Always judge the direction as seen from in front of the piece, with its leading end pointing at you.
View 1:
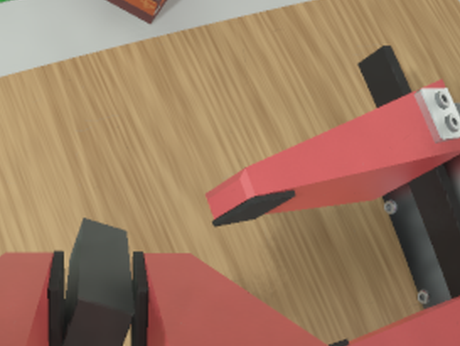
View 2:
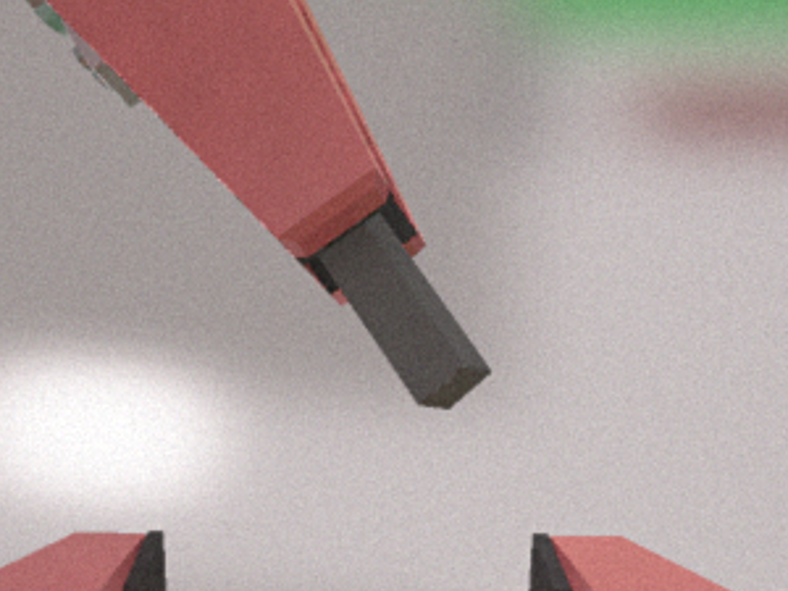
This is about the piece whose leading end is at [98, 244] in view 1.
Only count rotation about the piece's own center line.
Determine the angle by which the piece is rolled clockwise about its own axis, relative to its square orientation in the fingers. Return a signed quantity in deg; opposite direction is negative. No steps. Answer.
-18
